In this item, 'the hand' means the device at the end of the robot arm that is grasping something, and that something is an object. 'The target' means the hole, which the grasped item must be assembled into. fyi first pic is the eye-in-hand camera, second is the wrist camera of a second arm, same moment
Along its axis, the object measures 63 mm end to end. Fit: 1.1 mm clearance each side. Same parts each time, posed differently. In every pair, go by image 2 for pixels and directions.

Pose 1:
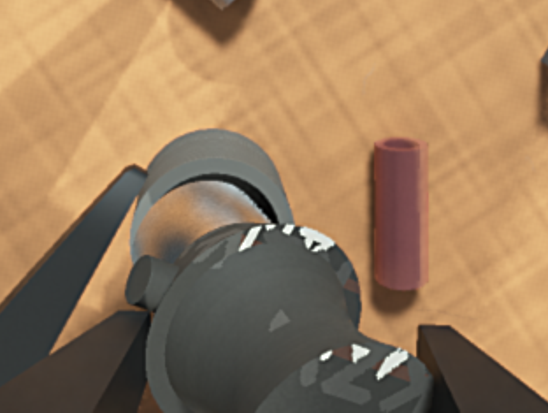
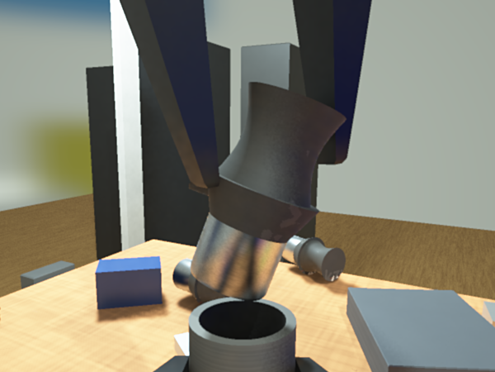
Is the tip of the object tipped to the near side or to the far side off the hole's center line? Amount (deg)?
1.5° to the near side
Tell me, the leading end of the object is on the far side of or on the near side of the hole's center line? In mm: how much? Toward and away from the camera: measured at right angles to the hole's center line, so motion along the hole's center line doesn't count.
1.8 mm to the far side
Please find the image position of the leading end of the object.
(227, 281)
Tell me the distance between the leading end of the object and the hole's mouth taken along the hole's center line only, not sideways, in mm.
12.2

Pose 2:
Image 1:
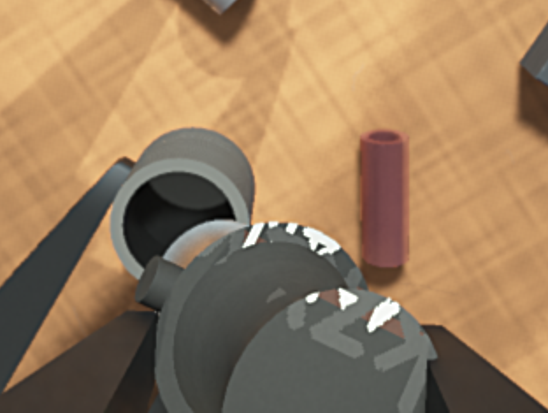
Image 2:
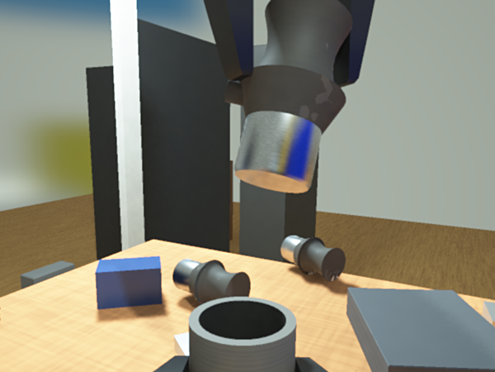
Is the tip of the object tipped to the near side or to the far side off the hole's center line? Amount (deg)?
19.3° to the near side
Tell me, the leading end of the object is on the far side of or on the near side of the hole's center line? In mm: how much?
12.2 mm to the far side
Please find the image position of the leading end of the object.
(270, 182)
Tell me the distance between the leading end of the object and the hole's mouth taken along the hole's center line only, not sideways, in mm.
44.7

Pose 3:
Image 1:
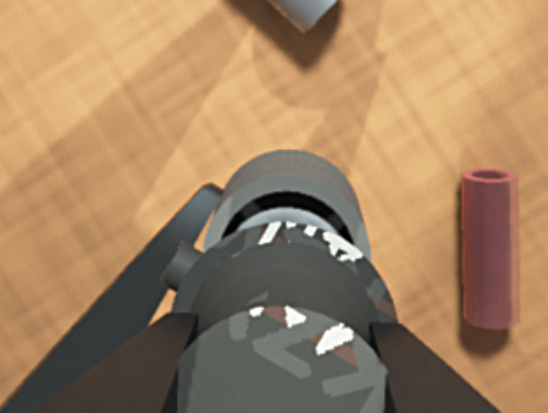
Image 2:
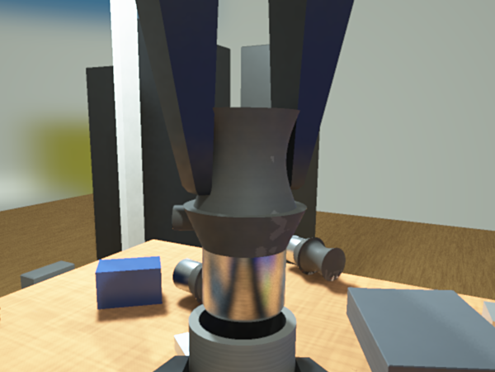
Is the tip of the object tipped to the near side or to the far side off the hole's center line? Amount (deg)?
0.1° to the near side
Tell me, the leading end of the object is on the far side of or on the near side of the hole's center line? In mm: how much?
0.8 mm to the near side
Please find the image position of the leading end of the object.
(243, 304)
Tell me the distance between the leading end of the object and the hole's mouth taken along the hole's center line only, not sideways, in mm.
5.2

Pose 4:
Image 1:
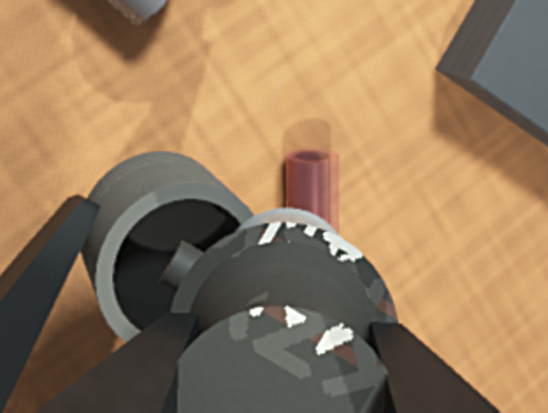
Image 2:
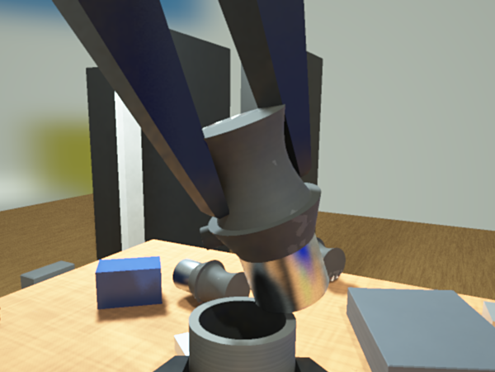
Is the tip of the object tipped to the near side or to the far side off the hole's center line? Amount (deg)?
10.2° to the far side
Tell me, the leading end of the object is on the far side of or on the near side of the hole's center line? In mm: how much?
10.5 mm to the far side
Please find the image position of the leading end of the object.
(292, 290)
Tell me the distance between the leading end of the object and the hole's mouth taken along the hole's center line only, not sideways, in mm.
6.1

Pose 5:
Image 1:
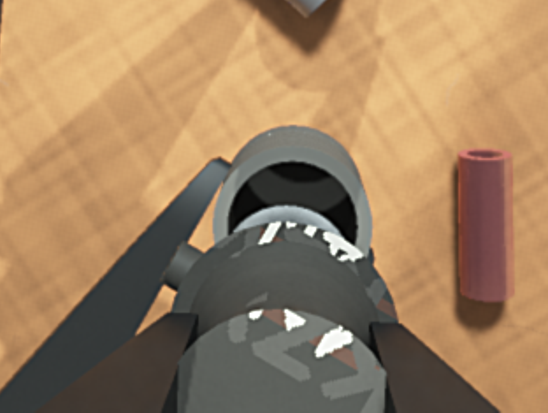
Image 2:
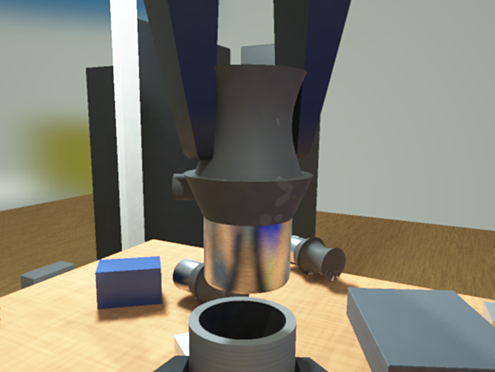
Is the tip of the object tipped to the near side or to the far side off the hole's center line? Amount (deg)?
0.8° to the far side
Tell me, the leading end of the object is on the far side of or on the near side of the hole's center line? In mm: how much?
4.5 mm to the near side
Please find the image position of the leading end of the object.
(246, 277)
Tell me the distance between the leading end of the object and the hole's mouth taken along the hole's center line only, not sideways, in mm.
15.9

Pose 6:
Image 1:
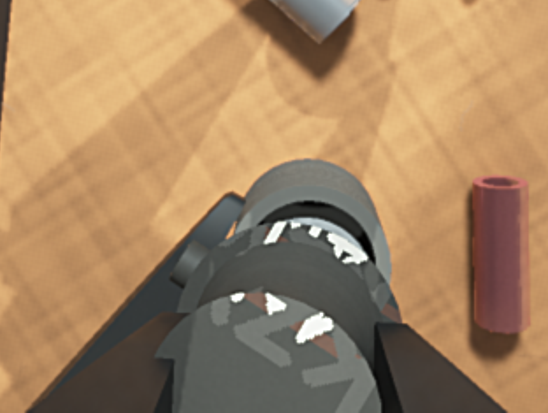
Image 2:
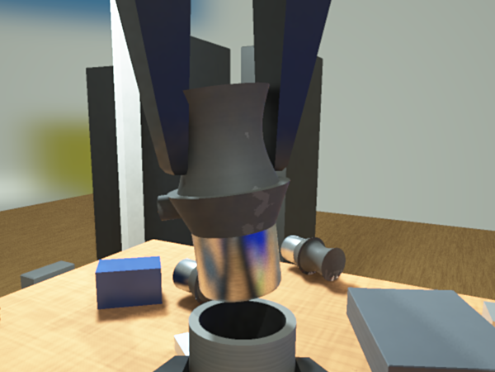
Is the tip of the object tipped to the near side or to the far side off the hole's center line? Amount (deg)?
0.5° to the far side
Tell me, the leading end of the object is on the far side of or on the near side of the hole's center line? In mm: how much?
0.2 mm to the far side
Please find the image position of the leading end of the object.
(241, 285)
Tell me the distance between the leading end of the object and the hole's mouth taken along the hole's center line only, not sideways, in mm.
11.5
